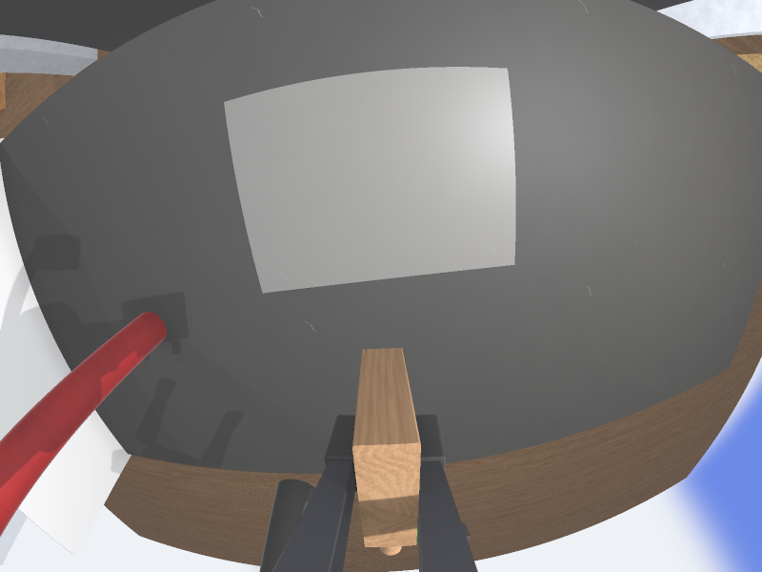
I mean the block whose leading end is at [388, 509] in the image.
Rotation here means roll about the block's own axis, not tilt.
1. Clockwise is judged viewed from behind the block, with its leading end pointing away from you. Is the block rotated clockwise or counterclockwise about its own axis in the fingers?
Counterclockwise
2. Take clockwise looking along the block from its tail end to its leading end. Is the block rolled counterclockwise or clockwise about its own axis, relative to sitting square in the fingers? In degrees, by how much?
Counterclockwise, 3.9°
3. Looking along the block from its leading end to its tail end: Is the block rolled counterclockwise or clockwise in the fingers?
Clockwise
